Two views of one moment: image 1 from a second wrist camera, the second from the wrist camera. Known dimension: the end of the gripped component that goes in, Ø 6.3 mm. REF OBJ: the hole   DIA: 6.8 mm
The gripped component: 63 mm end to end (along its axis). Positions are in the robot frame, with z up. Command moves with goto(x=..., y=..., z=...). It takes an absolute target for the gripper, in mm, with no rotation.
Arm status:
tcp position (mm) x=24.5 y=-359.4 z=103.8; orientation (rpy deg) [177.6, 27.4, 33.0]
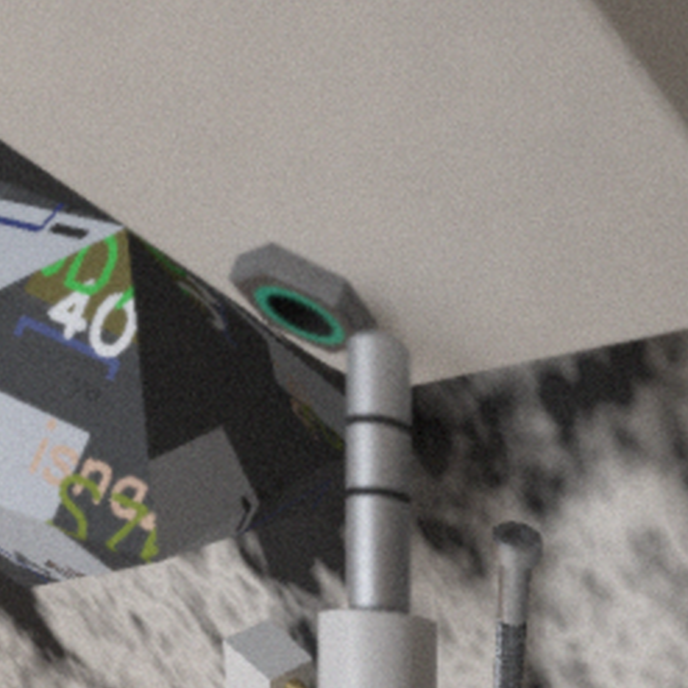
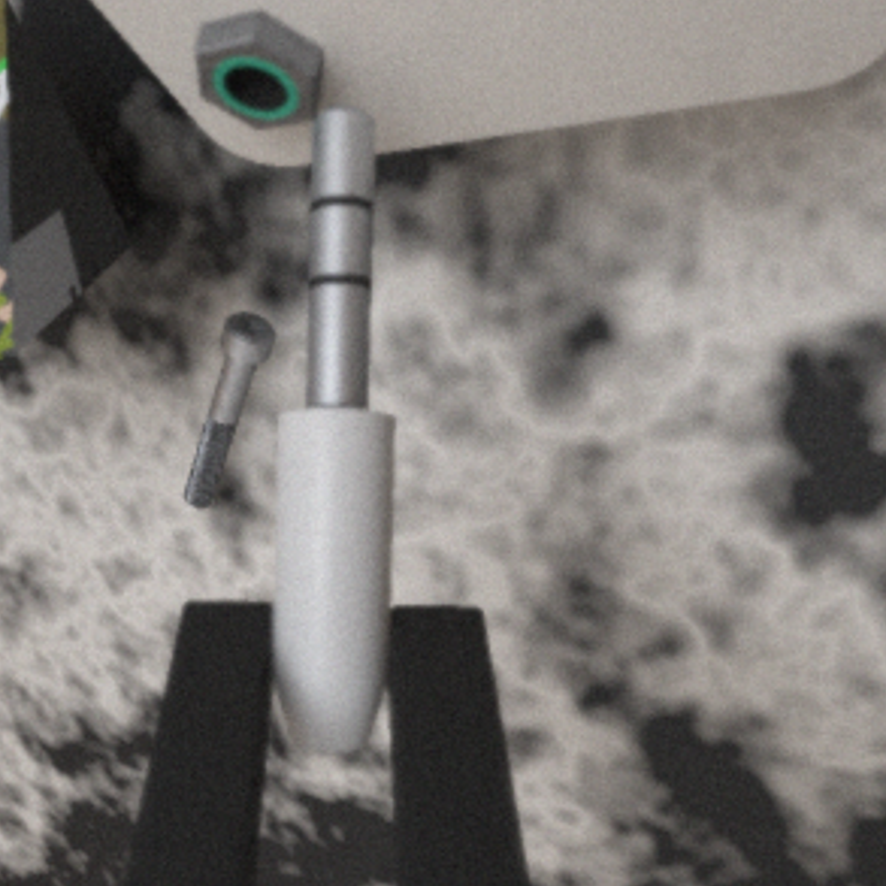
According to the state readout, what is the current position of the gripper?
x=24.5 y=-359.4 z=103.8
